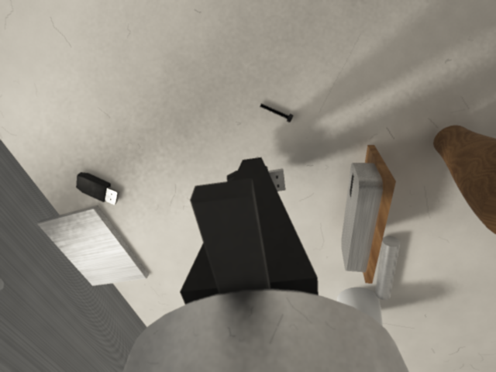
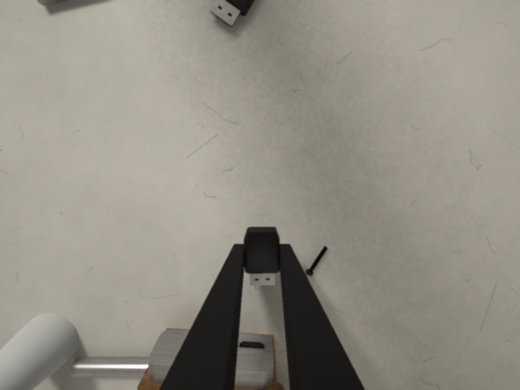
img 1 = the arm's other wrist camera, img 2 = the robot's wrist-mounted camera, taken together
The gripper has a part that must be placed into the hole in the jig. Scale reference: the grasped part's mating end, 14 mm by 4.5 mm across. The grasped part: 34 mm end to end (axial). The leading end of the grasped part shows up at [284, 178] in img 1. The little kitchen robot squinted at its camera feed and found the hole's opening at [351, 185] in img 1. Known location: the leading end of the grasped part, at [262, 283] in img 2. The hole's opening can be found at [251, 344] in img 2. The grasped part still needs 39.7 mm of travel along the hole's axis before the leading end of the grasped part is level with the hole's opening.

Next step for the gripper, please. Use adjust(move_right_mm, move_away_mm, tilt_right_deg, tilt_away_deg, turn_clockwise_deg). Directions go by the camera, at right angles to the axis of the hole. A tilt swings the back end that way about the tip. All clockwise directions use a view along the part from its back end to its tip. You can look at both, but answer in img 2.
adjust(-3.2, -0.5, 5, 11, 0)

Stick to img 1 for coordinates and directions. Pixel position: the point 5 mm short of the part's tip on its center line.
[276, 180]

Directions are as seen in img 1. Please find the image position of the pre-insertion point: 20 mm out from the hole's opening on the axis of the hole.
[316, 184]

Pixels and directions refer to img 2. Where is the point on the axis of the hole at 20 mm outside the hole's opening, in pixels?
[254, 314]

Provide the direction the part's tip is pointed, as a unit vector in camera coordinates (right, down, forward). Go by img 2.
[0.01, 0.93, 0.37]

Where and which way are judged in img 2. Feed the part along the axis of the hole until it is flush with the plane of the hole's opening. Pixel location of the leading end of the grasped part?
[257, 344]

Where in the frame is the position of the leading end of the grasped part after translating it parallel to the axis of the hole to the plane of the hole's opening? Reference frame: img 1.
[352, 180]

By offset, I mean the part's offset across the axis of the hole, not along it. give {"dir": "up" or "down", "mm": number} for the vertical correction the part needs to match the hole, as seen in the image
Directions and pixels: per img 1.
{"dir": "down", "mm": 3}

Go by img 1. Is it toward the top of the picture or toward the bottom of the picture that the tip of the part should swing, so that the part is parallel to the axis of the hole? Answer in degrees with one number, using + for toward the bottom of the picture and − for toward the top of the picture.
10
